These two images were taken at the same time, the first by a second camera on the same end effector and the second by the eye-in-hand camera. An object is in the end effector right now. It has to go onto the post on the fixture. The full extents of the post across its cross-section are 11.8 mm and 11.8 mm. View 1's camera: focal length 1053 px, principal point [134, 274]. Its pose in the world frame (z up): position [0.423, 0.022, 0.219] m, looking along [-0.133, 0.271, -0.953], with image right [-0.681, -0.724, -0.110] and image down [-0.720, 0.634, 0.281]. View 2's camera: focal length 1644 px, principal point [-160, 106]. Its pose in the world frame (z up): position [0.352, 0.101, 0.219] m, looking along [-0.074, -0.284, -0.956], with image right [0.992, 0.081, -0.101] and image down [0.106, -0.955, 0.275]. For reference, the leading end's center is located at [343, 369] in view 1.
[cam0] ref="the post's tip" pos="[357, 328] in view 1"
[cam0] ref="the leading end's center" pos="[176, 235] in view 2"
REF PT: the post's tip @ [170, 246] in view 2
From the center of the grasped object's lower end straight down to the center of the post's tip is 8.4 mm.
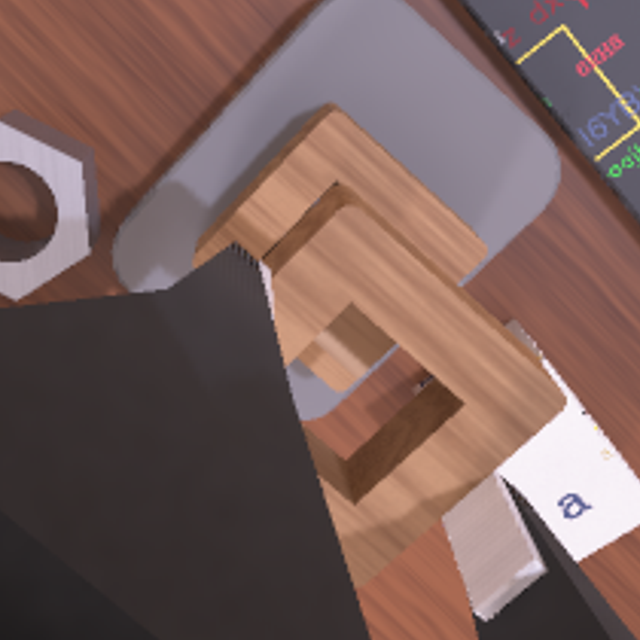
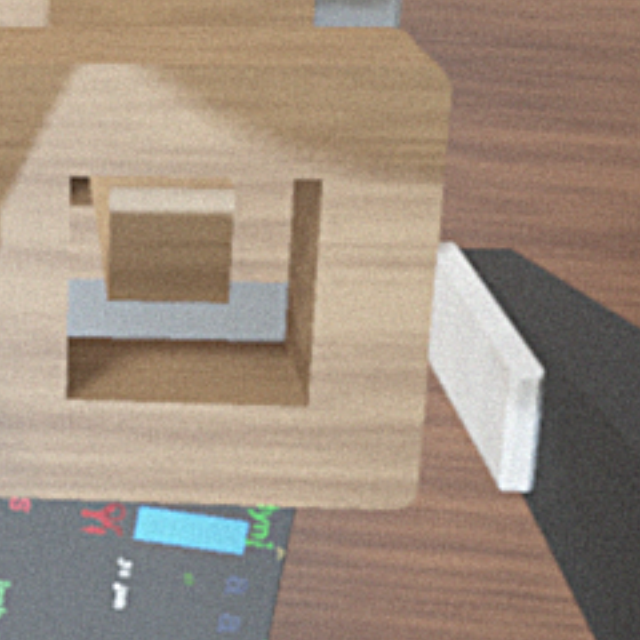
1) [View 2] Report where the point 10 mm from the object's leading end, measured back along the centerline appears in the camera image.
[186, 276]
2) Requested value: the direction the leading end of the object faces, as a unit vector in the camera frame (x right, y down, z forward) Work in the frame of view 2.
[0.10, -0.28, 0.95]
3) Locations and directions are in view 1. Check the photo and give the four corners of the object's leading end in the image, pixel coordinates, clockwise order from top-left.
[340, 177], [545, 363], [347, 542], [150, 374]
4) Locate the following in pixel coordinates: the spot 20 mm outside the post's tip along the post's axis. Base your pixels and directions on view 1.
[371, 378]
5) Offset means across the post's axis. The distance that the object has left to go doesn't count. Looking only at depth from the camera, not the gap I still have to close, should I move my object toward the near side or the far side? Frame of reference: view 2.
Toward the far side.
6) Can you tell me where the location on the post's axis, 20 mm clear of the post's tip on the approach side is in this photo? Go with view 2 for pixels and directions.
[191, 329]
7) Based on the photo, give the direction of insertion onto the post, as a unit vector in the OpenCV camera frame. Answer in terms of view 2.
[0.10, -0.28, 0.96]
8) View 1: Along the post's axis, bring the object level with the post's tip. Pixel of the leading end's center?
[339, 348]
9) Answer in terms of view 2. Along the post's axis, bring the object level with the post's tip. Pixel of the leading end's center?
[167, 205]
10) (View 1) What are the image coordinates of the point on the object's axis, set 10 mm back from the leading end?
[350, 396]
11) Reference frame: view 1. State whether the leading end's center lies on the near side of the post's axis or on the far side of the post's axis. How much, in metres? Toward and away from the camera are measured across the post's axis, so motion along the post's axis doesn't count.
Far side, 0.0026 m
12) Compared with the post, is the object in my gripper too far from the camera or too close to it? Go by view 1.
It's too far from the camera.
